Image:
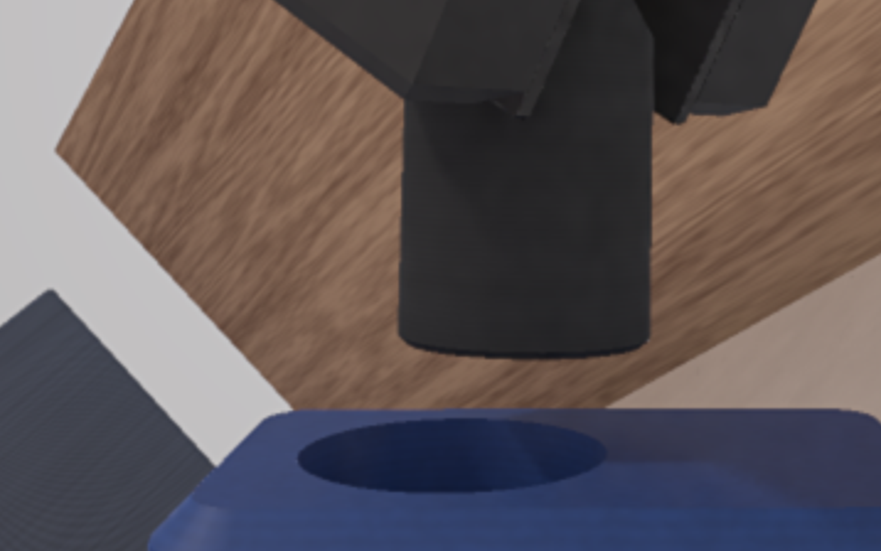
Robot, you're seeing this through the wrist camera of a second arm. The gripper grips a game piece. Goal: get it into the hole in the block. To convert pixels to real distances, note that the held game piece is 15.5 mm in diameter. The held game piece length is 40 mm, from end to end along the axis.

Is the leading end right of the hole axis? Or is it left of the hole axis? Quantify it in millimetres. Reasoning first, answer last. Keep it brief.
Leading end at (524, 342), hole at (453, 451)
Gap along the axis ≈ 5.4 mm
Pushed straight in, it lands at (524, 432)
Its miss has a component of 70.8 px right
Scale that way ≈ 16.87 px/mm
Offset = 70.8 / 16.87 = 4.2 mm
So: Right, 4.2 mm
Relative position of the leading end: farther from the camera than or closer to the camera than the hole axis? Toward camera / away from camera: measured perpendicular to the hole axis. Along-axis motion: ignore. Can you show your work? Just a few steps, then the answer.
Leading end at (524, 342), hole at (453, 451)
Gap along the axis ≈ 5.4 mm
Pushed straight in, it lands at (524, 432)
Its miss has a component of 18.7 px farther from the camera
Scale that way ≈ 3.94 px/mm
Offset = 18.7 / 3.94 = 4.7 mm
So: Farther
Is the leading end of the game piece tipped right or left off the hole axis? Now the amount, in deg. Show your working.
Leading end at (524, 342)
10 mm back along its center line: (527, 178)
If it were straight, that would be at (523, 178)
The difference has a component of 3.4 px right
At about 16.13 px/mm, that's 3.4 / 16.13 = 0.2 mm
Its tail end leans asin(0.2 / 10) = 1° that way, so its leading end points left
So: Left, 1 degree
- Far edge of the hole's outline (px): (456, 418)
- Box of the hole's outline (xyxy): [297, 418, 606, 493]
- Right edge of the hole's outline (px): (606, 449)
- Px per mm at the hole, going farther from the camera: 4.2
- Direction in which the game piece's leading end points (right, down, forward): [-0.02, 0.99, -0.10]
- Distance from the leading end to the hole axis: 6.3 mm
